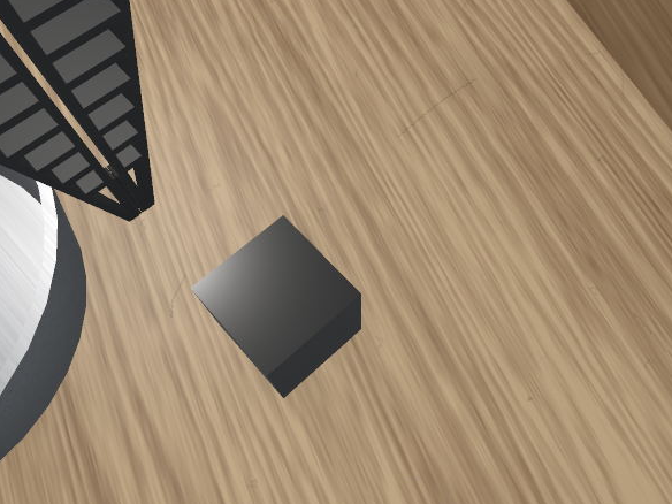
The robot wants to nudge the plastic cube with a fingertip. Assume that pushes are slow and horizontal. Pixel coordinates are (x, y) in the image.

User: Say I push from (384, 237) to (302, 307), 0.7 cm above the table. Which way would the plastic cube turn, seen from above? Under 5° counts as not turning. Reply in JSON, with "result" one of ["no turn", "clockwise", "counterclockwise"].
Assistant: {"result": "no turn"}
